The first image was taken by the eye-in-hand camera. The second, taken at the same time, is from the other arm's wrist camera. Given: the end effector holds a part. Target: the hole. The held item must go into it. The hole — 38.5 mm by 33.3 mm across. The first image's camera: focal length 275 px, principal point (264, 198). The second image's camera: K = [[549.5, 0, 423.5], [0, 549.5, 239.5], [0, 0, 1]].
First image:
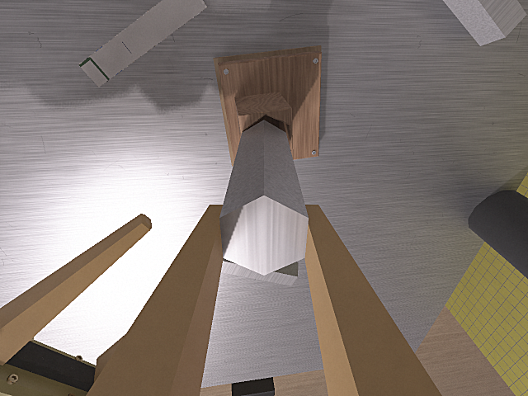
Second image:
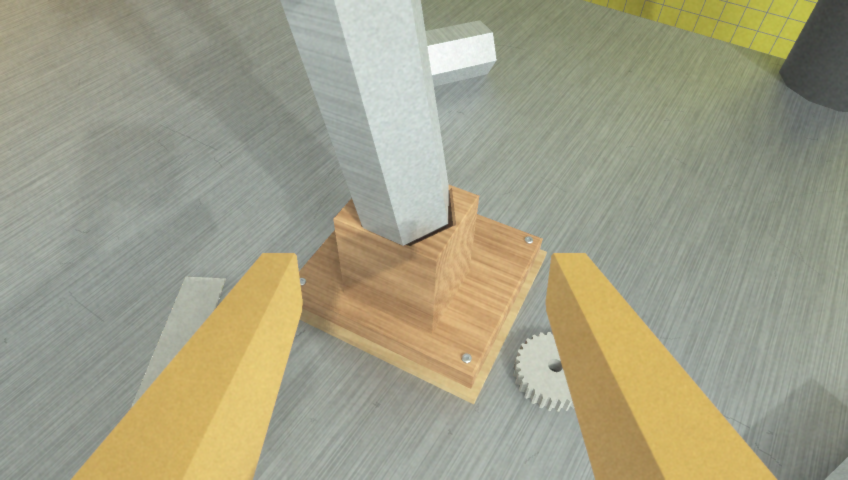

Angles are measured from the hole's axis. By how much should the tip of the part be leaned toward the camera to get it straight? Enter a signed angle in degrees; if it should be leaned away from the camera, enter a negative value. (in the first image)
8°
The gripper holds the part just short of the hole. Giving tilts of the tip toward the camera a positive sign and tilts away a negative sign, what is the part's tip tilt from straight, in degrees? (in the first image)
-8°
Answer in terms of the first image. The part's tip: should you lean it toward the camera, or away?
toward
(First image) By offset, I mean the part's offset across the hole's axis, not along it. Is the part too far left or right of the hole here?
left
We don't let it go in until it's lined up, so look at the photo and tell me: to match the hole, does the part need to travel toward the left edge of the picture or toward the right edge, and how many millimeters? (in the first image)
Toward the right edge, 4 mm
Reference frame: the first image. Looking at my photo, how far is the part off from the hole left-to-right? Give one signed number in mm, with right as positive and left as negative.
-4 mm
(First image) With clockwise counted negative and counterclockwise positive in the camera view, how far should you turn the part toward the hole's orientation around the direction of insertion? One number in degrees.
+5°
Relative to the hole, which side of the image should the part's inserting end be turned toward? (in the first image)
Left
